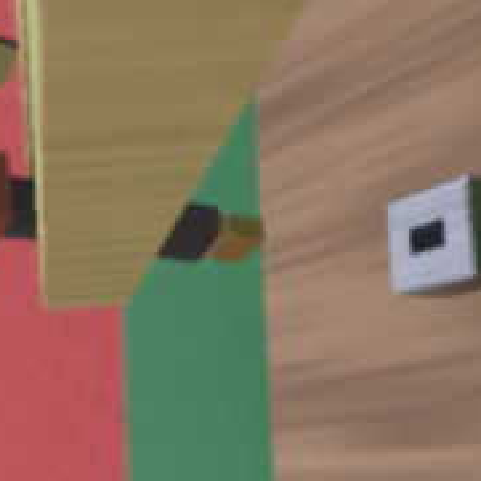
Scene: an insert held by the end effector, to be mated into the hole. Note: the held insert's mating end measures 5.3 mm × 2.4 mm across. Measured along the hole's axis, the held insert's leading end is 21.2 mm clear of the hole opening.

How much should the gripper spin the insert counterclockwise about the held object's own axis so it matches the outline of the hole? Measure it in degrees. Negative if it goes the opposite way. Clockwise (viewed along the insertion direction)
-17.4

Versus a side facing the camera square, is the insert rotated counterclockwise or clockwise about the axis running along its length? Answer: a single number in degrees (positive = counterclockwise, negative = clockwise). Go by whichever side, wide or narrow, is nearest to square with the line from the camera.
32.9

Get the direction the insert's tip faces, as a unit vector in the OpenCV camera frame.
[0.94, 0.12, 0.32]

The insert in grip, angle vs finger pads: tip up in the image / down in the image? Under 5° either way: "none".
none

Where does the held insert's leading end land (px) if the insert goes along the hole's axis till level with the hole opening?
(417, 253)

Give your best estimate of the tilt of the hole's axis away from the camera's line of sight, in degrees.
52.1°

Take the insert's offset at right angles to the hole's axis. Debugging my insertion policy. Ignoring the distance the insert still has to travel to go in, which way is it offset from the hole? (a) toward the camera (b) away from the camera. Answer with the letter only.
b

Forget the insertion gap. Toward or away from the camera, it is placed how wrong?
Too far away from the camera

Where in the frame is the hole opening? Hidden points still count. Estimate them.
(426, 237)

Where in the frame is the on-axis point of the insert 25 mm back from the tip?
(34, 211)

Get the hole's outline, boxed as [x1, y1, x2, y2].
[408, 217, 446, 256]

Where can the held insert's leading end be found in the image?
(252, 241)

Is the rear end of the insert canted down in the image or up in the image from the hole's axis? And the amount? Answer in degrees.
Up, 3.5°

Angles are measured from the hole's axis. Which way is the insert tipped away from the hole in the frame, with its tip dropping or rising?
dropping
